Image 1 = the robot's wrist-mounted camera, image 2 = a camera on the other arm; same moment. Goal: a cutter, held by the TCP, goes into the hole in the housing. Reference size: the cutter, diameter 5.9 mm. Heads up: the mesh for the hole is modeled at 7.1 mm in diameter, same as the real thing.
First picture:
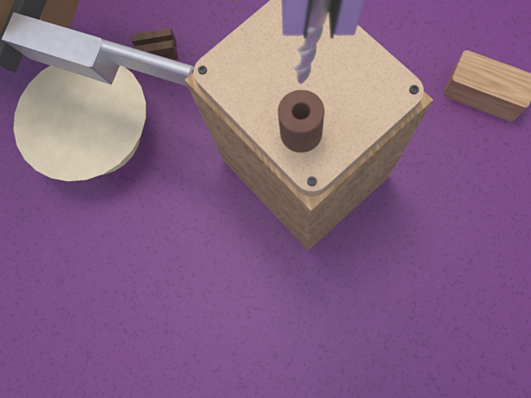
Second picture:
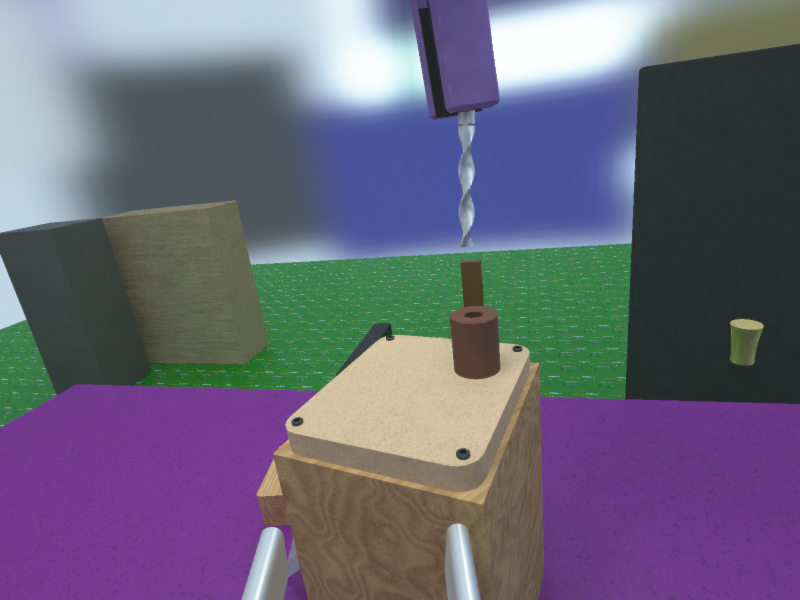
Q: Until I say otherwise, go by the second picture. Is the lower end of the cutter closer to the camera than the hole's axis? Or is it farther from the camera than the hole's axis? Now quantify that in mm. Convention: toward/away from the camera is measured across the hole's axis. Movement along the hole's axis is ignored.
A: Closer, 0.5 mm

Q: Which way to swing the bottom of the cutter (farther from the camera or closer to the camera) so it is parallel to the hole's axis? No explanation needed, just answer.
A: Farther

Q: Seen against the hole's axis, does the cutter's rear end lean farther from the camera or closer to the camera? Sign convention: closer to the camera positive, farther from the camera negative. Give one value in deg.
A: -8

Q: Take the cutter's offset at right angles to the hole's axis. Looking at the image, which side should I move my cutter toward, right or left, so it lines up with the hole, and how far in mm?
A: Right, 0.8 mm

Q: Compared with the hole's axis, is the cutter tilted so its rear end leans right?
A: Yes

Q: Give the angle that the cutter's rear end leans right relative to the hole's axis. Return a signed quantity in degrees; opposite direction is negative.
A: 4
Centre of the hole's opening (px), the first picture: [301, 110]
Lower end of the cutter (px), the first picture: [300, 75]
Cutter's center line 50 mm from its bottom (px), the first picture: [318, 3]
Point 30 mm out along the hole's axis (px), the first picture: [300, 73]
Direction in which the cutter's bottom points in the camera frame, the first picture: [-0.01, 0.11, 0.99]
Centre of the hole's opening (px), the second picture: [473, 313]
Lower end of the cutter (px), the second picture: [466, 246]
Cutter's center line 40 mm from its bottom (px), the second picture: [466, 132]
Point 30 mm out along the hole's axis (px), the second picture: [467, 237]
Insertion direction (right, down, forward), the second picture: [0.12, 0.94, 0.32]
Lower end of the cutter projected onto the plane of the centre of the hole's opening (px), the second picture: [471, 314]
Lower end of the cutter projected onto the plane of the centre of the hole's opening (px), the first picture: [300, 108]

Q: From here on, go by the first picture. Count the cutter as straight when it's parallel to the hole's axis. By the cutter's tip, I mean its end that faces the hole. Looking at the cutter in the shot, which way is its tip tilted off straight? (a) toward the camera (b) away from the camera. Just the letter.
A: b

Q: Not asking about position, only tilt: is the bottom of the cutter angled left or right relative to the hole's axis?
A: Left
